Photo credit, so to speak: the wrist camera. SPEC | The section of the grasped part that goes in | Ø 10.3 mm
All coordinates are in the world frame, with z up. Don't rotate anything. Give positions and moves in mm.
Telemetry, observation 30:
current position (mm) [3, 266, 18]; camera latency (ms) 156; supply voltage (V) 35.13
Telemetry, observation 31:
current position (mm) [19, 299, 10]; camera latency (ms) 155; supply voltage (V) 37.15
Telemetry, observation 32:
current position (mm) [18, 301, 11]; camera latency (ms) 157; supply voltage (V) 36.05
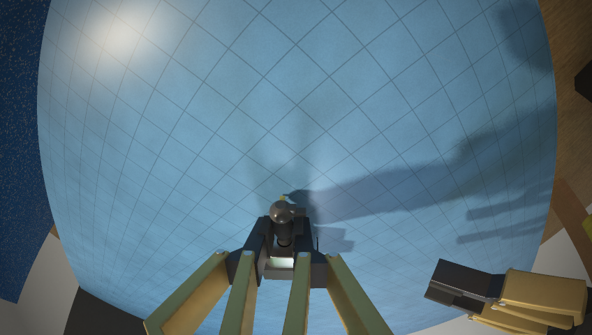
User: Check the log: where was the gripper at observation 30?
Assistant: [3, 266, 18]
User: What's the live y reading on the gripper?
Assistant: 301 mm
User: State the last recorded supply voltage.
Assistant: 36.05 V
